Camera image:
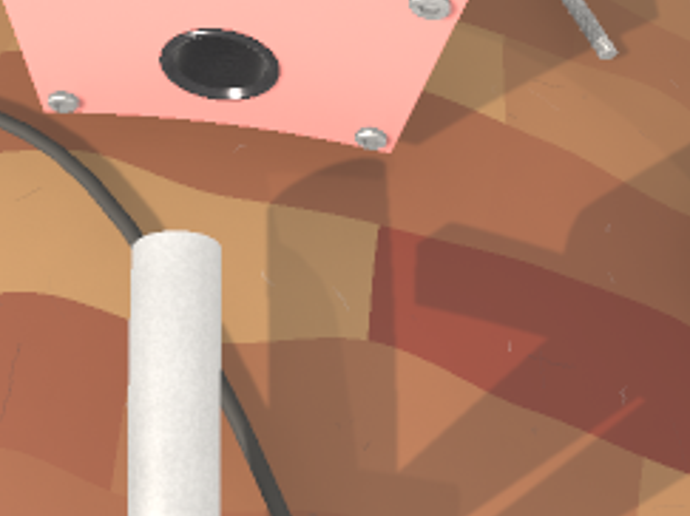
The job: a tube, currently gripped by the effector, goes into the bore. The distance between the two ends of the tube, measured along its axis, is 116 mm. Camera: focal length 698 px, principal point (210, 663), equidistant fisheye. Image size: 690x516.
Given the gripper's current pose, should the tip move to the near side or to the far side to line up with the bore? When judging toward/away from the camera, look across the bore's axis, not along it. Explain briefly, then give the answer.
Tip at (176, 249), bore at (218, 68)
Gap along the axis ≈ 41.5 mm
Pushed straight in, it lands at (210, 78)
Its miss has a component of 11.1 px to the far side
Scale that way ≈ 2.89 px/mm
Offset = 11.1 / 2.89 = 3.8 mm
Answer: Near side

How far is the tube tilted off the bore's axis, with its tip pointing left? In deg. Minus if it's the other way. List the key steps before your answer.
Tip at (176, 249)
30 mm back along its center line: (174, 405)
If it were straight, that would be at (149, 404)
The difference has a component of 24.5 px right
At about 5.81 px/mm, that's 24.5 / 5.81 = 4.2 mm
Its tail end leans asin(4.2 / 30) = 8° that way, so its tip points left
Answer: +8

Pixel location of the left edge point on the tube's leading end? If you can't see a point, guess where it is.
(131, 248)

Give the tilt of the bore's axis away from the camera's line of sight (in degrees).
51°

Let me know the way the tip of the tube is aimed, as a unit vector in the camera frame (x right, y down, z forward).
[0.00, -0.99, -0.16]
